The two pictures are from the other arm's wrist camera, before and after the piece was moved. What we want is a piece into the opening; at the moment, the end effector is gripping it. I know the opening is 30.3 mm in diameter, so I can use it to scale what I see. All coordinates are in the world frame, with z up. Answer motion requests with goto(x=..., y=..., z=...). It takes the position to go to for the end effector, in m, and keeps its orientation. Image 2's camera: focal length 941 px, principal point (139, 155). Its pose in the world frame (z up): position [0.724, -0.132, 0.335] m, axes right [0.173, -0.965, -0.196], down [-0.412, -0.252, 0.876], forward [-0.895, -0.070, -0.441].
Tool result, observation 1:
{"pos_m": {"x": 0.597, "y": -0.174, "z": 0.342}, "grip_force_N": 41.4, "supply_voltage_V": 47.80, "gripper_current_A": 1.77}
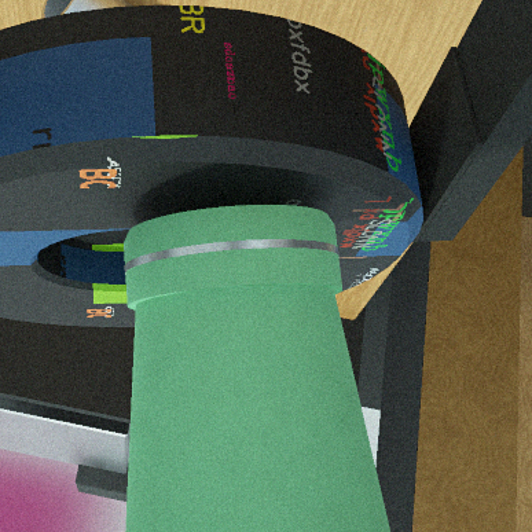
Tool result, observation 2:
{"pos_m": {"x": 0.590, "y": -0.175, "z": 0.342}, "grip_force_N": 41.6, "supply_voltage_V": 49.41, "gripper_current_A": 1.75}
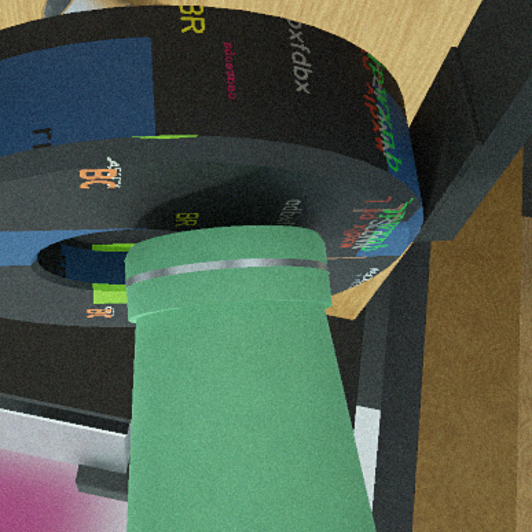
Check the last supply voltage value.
49.41 V

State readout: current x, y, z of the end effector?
{"x": 0.590, "y": -0.175, "z": 0.342}
